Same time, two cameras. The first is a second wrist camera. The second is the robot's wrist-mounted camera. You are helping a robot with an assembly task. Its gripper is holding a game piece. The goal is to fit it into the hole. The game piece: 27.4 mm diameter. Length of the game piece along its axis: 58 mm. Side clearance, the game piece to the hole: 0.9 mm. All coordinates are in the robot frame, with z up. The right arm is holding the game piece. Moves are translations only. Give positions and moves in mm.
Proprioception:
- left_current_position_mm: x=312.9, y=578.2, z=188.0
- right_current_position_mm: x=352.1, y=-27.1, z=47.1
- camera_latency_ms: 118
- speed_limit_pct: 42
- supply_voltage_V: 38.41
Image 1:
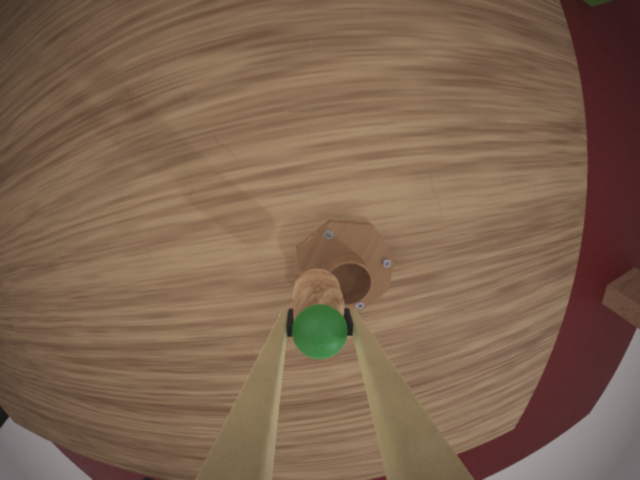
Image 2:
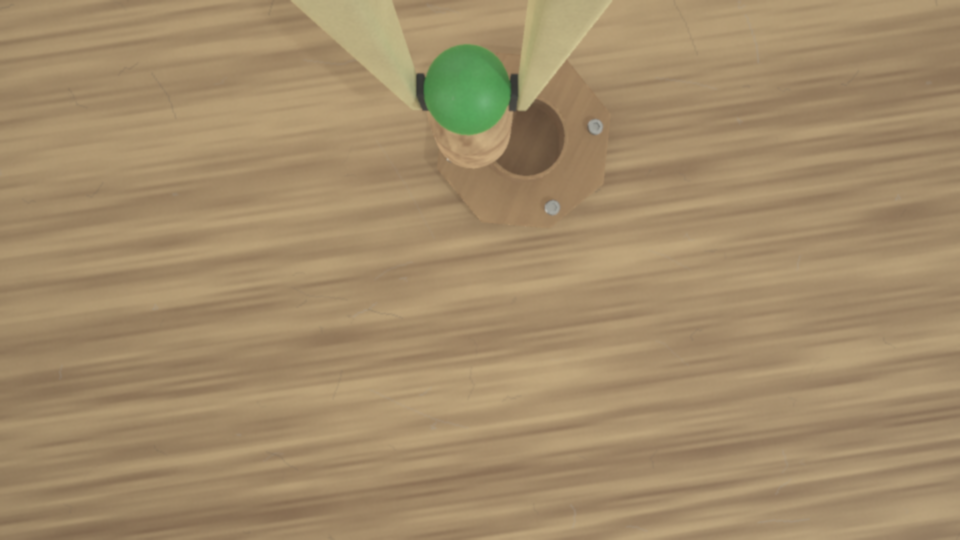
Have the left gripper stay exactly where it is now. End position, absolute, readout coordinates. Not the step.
x=312.9, y=578.2, z=188.0
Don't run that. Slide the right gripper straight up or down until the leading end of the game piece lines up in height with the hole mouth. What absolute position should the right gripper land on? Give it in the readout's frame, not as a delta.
x=352.1, y=-27.1, z=39.7
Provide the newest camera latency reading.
118 ms
